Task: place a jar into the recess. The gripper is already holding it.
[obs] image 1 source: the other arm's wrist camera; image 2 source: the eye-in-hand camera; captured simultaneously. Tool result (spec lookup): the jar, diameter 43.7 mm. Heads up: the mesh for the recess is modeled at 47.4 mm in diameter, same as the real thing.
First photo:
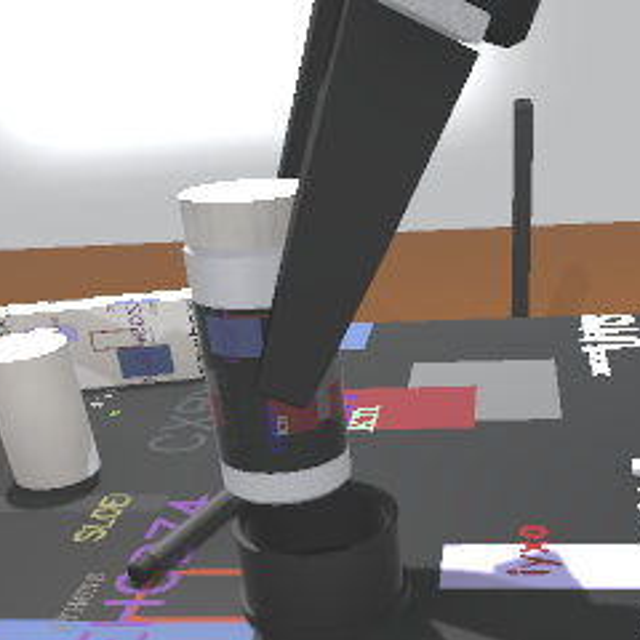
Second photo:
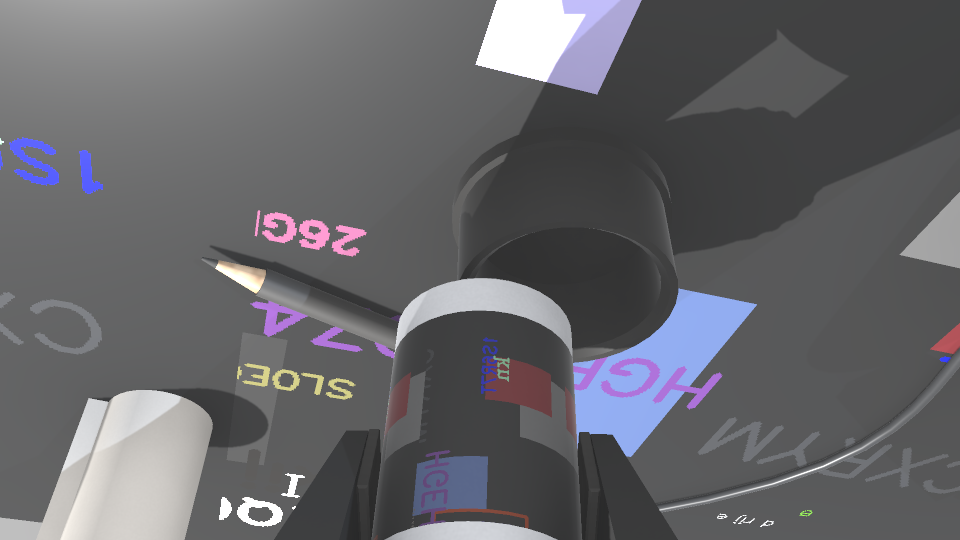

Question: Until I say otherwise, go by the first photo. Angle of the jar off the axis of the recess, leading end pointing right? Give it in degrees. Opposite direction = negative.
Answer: -1
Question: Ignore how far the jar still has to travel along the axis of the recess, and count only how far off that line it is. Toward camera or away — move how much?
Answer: 20.3 mm toward the camera.
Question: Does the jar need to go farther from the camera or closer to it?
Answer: Closer to the camera, by 20.3 mm.
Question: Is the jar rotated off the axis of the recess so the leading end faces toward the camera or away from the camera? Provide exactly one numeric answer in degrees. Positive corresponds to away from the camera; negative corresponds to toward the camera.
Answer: -1
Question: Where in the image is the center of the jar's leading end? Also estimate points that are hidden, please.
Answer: (288, 479)
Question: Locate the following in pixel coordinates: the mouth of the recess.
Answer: (315, 516)
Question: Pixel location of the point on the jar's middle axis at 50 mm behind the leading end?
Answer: (268, 331)
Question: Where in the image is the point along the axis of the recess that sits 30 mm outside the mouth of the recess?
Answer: (304, 430)
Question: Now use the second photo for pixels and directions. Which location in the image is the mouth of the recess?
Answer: (566, 299)
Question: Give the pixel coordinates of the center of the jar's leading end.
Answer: (484, 330)
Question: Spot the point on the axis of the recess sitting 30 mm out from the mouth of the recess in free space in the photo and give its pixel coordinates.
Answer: (573, 400)
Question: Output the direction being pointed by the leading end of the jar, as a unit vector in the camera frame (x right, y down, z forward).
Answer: [0.03, -0.74, 0.67]
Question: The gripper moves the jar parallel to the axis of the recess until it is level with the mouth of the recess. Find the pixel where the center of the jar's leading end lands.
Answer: (484, 315)
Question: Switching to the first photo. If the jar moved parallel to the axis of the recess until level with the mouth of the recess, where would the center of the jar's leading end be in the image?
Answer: (290, 492)
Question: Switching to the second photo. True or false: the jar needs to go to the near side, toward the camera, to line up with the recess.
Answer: True
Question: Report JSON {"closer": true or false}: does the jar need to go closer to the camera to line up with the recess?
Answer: {"closer": true}
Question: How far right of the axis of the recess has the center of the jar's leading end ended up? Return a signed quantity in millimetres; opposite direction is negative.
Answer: -20.9
